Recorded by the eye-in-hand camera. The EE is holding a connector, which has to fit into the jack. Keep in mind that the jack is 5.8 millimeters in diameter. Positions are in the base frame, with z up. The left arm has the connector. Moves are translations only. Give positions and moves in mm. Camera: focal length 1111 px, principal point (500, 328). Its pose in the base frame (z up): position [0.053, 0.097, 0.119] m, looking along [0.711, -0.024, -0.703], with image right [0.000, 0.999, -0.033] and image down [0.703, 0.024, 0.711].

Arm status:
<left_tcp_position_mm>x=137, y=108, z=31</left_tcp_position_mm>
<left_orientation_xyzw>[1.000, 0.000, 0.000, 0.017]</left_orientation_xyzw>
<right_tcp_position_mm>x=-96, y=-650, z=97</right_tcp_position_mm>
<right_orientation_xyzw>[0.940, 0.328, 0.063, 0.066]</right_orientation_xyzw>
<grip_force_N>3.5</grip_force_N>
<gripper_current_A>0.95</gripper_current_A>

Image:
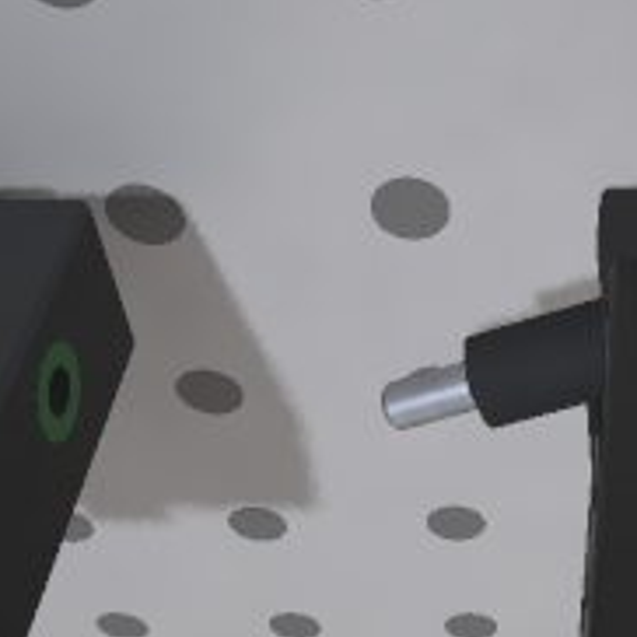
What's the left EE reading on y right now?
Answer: 108
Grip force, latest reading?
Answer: 3.5 N
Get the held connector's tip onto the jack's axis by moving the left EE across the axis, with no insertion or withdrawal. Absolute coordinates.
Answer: x=136, y=108, z=31
